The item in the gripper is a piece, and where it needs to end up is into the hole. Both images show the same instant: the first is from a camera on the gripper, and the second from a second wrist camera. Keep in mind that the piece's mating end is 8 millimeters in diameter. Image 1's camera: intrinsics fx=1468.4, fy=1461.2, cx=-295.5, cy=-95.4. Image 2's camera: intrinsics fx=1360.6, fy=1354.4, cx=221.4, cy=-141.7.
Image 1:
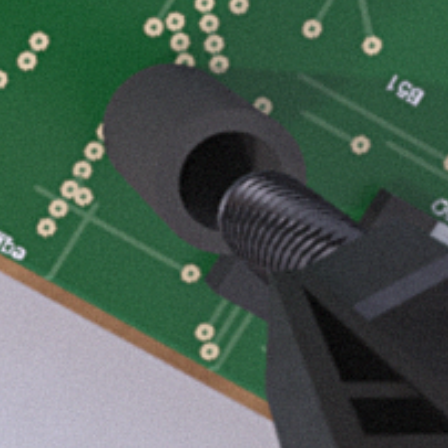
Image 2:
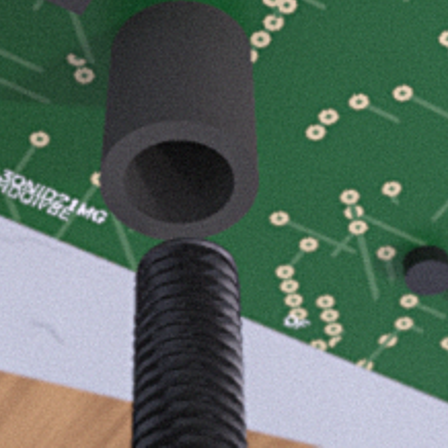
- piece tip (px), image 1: (264, 215)
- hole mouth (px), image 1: (231, 181)
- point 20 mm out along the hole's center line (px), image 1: (330, 268)
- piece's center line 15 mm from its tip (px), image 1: (344, 283)
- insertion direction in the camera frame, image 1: [-0.01, -0.13, 0.99]
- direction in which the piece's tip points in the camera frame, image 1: [0.01, -0.10, 0.99]
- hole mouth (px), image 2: (179, 182)
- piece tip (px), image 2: (187, 271)
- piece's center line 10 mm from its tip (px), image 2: (188, 381)
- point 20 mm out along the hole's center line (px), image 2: (175, 383)
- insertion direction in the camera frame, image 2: [-0.01, -0.49, 0.87]
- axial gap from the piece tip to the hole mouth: 0.0094 m
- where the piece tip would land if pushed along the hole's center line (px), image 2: (187, 185)
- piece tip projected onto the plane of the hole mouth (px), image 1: (222, 179)

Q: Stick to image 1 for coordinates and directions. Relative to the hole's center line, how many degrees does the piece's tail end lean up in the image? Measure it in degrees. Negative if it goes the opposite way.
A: 1

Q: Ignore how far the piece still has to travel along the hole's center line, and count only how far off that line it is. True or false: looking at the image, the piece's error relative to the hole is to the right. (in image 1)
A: False

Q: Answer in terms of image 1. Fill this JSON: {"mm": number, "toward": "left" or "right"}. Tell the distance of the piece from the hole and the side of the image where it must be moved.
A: {"mm": 0.7, "toward": "right"}

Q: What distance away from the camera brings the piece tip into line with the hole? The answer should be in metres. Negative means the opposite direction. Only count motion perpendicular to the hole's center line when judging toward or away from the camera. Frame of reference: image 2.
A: -0.0003
